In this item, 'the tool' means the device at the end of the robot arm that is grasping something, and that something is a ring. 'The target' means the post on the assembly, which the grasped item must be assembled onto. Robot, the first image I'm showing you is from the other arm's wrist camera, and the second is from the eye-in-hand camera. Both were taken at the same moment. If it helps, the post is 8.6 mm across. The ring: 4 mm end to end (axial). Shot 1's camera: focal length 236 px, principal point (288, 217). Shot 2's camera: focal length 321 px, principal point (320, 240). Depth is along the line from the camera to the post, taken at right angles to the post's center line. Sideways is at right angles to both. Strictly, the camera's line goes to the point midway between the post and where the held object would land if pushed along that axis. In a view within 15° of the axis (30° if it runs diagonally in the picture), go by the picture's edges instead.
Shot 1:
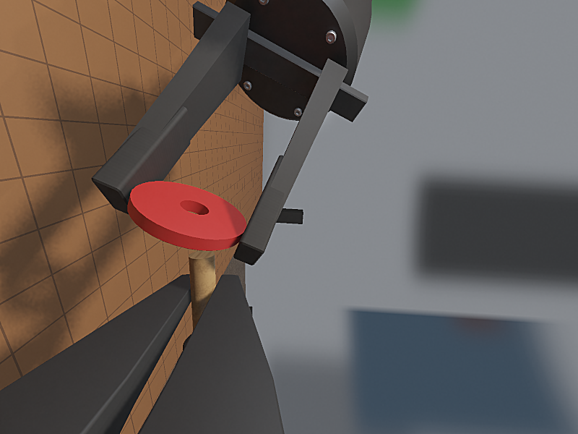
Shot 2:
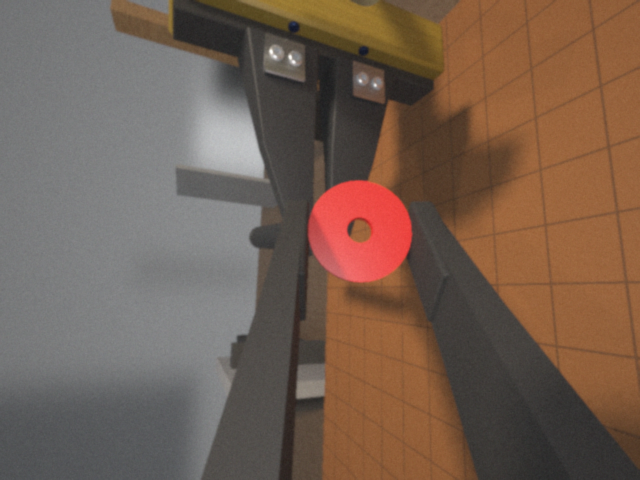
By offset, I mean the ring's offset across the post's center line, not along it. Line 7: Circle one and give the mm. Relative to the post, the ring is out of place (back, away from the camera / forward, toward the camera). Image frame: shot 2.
Back, away from the camera, 3.0 mm
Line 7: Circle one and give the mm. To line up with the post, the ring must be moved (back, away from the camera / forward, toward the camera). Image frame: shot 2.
Forward, toward the camera, 3.0 mm
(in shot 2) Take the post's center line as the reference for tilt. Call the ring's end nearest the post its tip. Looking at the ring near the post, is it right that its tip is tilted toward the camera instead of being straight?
No
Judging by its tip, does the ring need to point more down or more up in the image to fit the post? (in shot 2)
up
